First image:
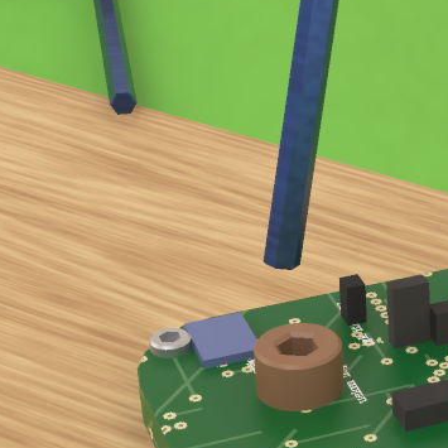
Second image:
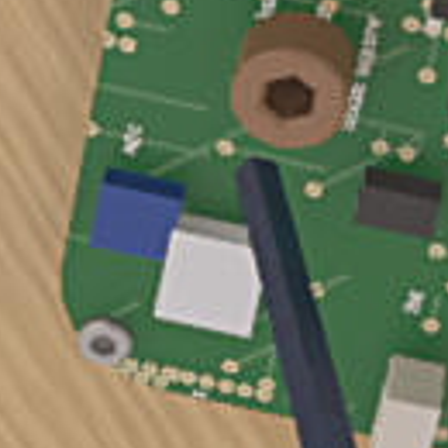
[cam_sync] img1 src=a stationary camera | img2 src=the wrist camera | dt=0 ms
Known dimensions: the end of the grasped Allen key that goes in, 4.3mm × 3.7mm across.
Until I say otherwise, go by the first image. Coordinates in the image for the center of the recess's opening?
x=297, y=343
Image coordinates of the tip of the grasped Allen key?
x=281, y=265
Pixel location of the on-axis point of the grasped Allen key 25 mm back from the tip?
x=311, y=54
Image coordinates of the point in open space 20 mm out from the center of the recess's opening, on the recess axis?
x=289, y=194
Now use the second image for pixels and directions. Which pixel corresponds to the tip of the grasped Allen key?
x=256, y=175
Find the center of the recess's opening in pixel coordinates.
x=289, y=101
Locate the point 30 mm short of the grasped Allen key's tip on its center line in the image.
x=314, y=394
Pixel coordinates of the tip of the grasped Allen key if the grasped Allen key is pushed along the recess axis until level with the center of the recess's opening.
x=273, y=97
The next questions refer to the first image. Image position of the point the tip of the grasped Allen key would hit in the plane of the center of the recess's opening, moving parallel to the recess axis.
x=286, y=345
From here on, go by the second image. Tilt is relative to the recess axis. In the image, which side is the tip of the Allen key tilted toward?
Left
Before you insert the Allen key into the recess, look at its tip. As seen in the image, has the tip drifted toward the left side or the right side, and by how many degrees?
The left side, 14 degrees
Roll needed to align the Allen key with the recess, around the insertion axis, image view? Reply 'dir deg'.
cw 22
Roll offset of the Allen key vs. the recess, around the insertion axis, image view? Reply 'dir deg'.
ccw 22
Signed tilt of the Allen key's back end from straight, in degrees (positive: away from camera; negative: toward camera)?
-9°
